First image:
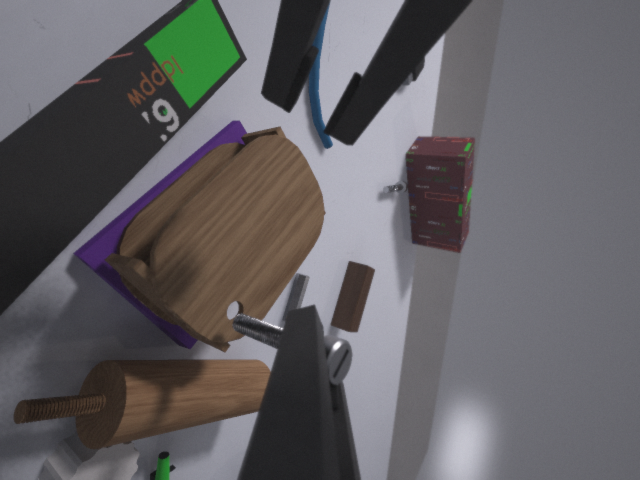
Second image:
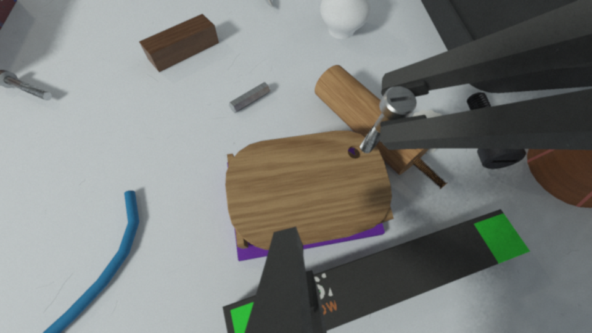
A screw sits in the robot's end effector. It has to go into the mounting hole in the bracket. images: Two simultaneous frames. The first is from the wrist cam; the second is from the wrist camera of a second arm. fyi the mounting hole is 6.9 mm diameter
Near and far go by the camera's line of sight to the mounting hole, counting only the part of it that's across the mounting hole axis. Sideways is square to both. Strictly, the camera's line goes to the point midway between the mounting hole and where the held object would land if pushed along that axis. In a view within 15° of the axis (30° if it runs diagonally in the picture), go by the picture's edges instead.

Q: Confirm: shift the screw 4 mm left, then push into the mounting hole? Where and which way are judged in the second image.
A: Not yet. Swing the screw's tail end 2° down in the image, pivoting on its tip. Then make that move, and guide it straight in.
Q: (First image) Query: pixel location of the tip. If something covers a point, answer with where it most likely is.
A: (239, 322)
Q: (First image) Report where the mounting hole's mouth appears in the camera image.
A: (235, 311)
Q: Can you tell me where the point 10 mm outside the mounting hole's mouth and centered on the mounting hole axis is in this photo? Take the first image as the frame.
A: (254, 317)
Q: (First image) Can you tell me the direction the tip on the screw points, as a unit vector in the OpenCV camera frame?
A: [-0.78, -0.10, 0.62]
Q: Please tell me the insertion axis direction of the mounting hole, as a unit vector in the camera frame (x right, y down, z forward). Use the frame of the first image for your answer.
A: [-0.77, -0.06, 0.64]
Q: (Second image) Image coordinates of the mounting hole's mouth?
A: (354, 152)
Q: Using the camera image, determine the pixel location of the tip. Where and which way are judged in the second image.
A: (366, 147)
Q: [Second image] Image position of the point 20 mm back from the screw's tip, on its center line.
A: (380, 127)
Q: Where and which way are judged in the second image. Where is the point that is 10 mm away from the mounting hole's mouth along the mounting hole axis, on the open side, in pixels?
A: (360, 144)
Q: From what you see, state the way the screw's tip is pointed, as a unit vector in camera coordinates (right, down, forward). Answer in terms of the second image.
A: [-0.07, 0.35, 0.93]
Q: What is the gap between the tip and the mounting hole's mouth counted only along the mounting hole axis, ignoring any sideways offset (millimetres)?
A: 7
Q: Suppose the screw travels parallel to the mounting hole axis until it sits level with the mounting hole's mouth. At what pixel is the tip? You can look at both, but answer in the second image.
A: (362, 153)
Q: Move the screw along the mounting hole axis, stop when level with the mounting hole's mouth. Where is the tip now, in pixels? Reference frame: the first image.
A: (227, 317)
